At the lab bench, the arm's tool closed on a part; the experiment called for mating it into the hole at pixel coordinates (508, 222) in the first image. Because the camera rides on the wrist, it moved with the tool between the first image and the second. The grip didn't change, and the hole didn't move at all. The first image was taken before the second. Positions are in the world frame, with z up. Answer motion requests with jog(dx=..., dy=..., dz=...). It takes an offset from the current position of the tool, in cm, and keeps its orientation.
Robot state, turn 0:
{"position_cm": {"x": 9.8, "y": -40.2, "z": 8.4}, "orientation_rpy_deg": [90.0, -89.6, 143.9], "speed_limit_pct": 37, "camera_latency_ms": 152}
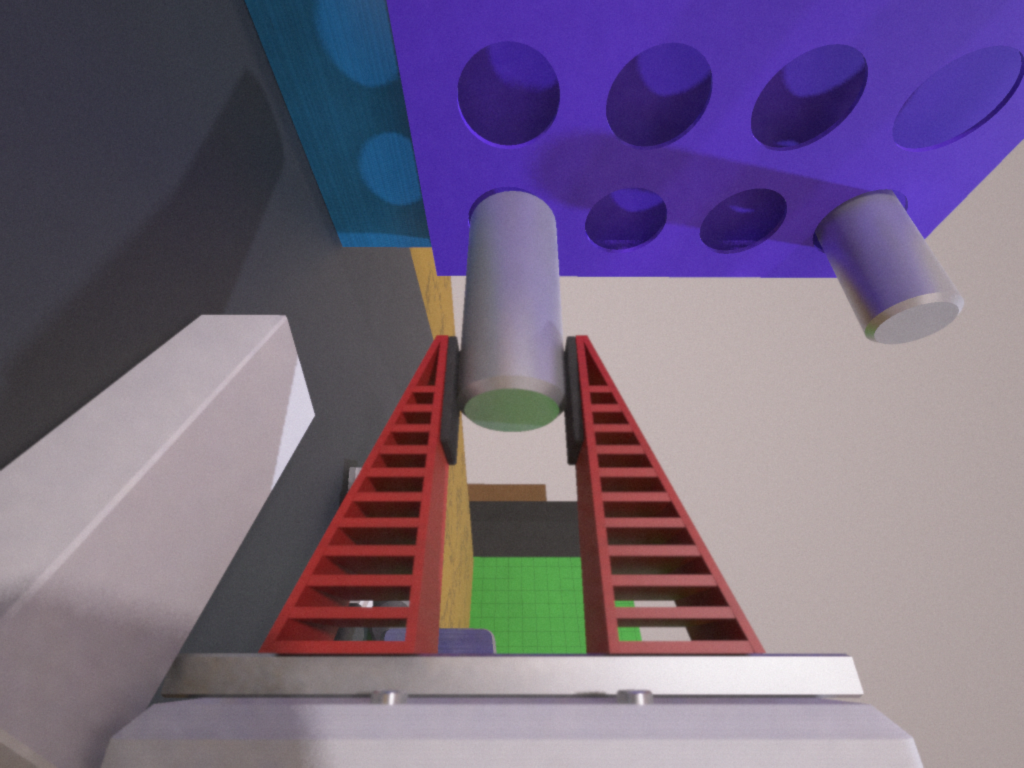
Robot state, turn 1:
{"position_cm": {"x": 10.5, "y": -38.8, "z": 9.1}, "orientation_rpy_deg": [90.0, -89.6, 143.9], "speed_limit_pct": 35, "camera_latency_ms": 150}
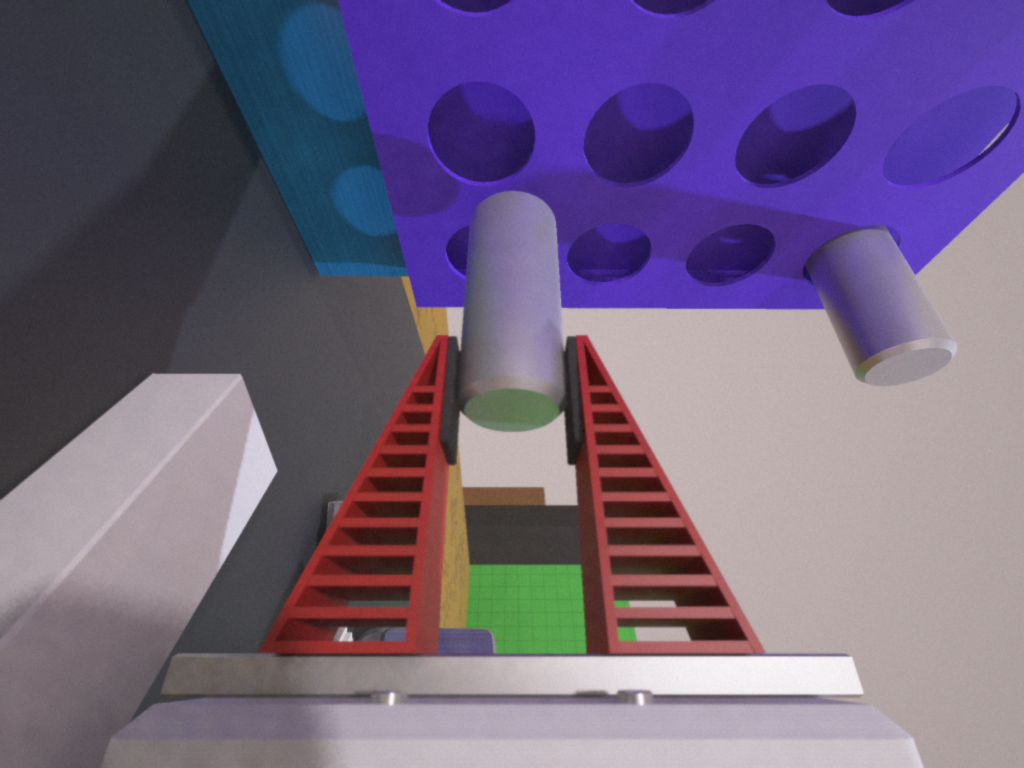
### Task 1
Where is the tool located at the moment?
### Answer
{"x": 10.5, "y": -38.8, "z": 9.1}
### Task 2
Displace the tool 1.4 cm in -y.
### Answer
jog(dx=0.0, dy=-1.4, dz=0.0)
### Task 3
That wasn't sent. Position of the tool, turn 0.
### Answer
{"x": 9.8, "y": -40.2, "z": 8.4}
